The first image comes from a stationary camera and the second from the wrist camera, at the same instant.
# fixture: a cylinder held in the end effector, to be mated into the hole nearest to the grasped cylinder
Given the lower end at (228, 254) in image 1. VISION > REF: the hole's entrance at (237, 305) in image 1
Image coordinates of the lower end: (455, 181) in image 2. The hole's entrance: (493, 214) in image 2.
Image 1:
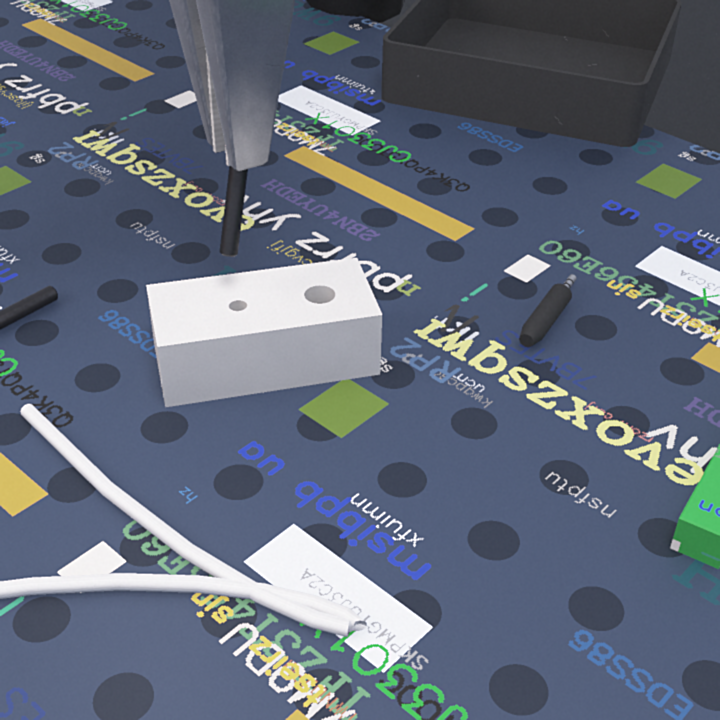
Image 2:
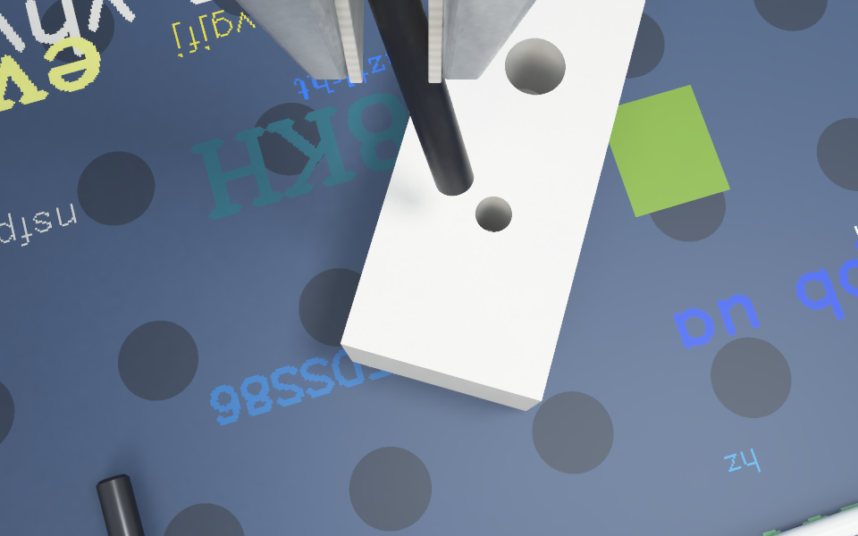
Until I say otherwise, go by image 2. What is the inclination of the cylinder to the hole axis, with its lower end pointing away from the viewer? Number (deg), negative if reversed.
-15
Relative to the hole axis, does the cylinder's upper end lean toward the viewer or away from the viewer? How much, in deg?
Away, 15 deg
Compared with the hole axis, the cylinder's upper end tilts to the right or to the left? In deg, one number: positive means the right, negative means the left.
-15
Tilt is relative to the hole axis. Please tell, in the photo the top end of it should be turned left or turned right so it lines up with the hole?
right
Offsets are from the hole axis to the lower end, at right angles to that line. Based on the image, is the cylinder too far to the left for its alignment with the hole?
Yes
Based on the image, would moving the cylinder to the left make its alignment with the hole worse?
Yes
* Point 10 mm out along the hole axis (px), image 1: (236, 284)
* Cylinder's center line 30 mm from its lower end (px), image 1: (237, 176)
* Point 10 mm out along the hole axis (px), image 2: (497, 200)
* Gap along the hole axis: 19 mm
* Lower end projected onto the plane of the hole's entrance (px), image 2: (452, 209)
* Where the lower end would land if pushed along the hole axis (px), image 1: (231, 294)
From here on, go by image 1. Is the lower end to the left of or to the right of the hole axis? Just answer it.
Left
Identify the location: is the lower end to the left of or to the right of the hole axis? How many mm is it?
Left, 2 mm
